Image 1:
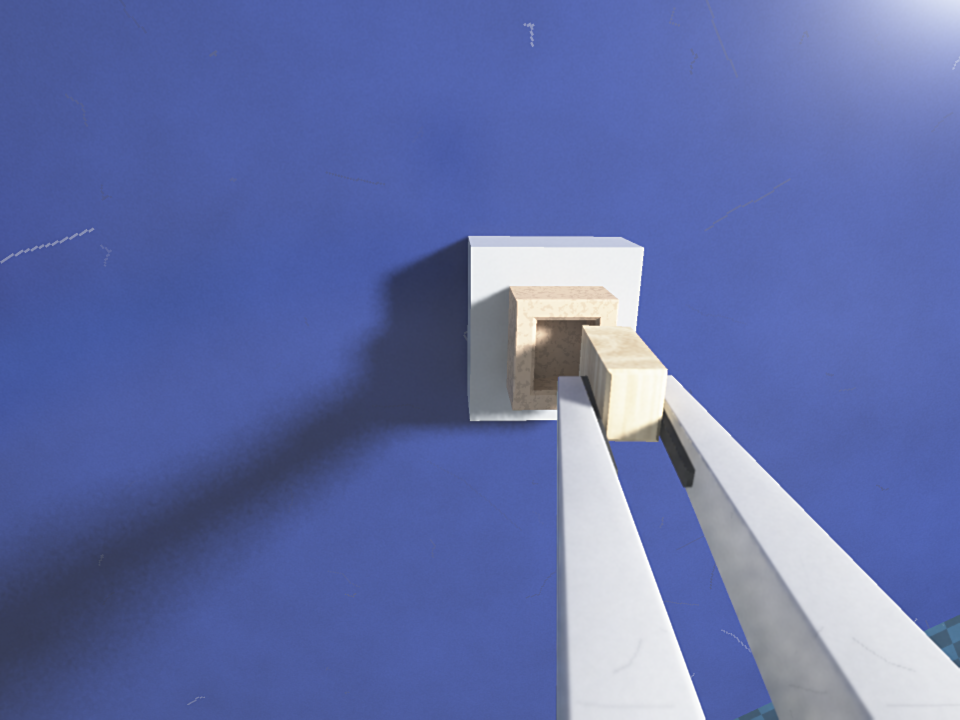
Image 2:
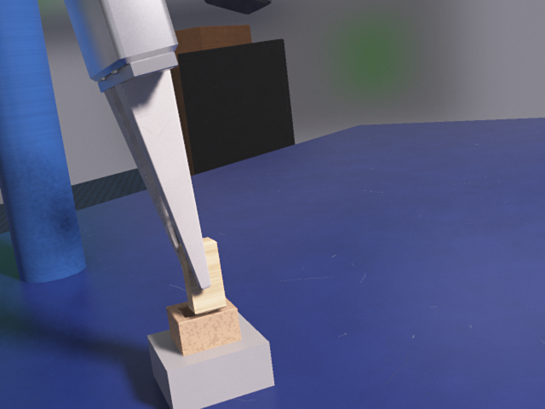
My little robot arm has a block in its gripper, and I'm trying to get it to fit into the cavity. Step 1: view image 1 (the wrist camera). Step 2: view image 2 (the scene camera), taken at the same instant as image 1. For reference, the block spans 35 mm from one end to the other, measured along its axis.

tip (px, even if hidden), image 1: x=603, y=355
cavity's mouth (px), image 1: x=564, y=356
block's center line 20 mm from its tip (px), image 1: x=619, y=382
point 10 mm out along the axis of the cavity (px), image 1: x=572, y=369
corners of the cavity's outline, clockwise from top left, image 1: x=536, y=321, x=596, y=320, x=591, y=391, x=533, y=391
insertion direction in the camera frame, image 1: [-0.05, -0.32, 0.95]
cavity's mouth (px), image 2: x=200, y=307
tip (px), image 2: x=207, y=308
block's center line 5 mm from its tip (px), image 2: x=206, y=299
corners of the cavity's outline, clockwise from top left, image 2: x=178, y=307, x=214, y=298, x=223, y=307, x=186, y=316
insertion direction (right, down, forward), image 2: [0.11, 0.97, 0.22]
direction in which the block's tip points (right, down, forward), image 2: [0.14, 0.98, 0.16]
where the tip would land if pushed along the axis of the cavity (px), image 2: x=208, y=312
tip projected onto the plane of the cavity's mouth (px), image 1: x=601, y=352
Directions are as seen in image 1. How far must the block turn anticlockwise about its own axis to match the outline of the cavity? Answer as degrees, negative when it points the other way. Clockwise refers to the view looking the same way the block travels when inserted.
0
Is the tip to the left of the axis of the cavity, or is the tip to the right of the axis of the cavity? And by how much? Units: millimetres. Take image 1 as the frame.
right, 9.7 mm
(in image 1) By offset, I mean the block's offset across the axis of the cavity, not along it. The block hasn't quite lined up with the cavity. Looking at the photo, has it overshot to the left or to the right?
It has overshot to the right.
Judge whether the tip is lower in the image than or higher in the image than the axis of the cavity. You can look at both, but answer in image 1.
higher
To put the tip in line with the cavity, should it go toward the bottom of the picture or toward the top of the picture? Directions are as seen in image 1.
down
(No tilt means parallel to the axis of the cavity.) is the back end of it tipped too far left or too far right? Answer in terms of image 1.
left
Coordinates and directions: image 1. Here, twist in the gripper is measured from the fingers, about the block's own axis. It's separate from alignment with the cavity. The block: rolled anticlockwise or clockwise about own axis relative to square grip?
clockwise
